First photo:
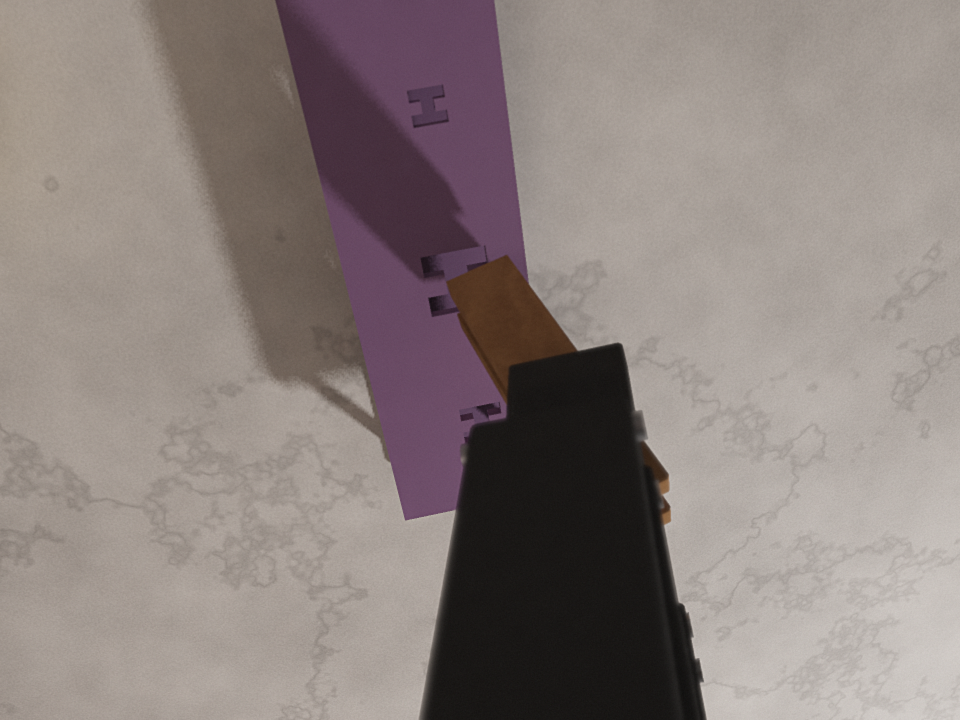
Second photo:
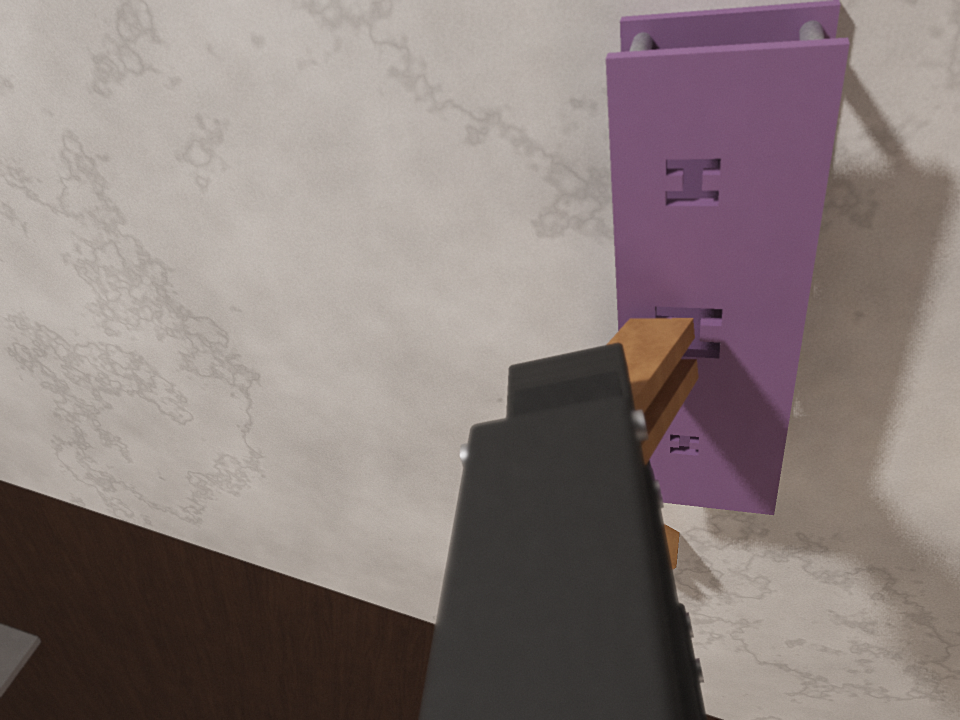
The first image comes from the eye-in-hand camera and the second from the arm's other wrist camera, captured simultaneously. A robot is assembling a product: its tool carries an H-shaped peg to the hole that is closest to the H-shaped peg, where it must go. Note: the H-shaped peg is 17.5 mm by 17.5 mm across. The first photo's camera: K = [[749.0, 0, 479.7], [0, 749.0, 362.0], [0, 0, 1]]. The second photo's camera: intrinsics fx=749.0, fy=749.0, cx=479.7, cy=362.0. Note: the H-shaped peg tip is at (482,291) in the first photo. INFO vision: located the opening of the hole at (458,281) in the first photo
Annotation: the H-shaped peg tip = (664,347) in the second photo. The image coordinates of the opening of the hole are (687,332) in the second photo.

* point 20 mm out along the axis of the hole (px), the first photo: (467,310)
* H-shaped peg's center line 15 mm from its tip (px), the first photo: (504,324)
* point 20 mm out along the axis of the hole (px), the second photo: (682,381)
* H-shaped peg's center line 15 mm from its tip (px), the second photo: (648,369)
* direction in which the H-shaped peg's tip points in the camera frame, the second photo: [0.48, -0.40, 0.78]
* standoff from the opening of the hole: 7.7 mm
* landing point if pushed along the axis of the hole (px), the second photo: (667,329)
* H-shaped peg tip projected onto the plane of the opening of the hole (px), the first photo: (478,280)
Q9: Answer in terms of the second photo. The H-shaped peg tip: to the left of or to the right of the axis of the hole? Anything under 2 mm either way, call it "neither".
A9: left
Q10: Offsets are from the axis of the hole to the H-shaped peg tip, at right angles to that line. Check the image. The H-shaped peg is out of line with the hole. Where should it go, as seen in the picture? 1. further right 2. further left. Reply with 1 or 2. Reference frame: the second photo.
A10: 1
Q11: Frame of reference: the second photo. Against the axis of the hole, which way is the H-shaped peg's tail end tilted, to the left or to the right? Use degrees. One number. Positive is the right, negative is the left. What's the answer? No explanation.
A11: -13
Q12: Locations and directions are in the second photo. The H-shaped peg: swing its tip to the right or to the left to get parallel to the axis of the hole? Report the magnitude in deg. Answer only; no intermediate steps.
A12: left, 13°
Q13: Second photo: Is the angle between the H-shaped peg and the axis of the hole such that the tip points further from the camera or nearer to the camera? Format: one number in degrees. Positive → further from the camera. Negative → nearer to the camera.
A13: 16
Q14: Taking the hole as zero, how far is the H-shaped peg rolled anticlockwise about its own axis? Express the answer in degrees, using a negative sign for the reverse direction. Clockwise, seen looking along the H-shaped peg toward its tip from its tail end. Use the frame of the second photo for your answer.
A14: 9
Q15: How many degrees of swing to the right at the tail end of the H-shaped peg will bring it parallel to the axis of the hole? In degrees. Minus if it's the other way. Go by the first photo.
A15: -9
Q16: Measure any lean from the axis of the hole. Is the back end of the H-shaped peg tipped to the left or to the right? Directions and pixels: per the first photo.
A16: right
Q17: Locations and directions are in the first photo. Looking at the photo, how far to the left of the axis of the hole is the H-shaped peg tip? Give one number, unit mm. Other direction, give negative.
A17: -5.5
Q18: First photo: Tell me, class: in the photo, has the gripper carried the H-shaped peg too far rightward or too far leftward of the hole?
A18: It has carried it too far rightward.
